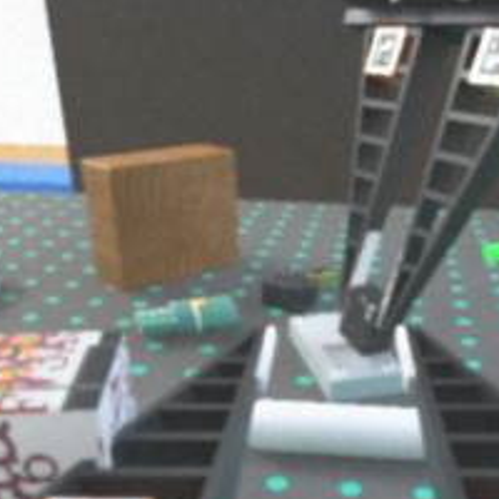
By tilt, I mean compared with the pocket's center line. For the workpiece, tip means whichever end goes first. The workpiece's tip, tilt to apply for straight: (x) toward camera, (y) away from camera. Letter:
x
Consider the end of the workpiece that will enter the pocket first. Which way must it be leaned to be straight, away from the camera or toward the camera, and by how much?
Toward the camera, 8°
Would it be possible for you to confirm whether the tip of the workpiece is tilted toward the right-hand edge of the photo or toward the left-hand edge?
It is tilted toward the left-hand edge.
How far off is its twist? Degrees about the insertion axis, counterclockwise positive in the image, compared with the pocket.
+14
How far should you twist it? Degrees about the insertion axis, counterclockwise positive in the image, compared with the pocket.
-14
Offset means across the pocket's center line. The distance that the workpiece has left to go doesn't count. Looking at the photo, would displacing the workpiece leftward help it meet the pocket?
Yes
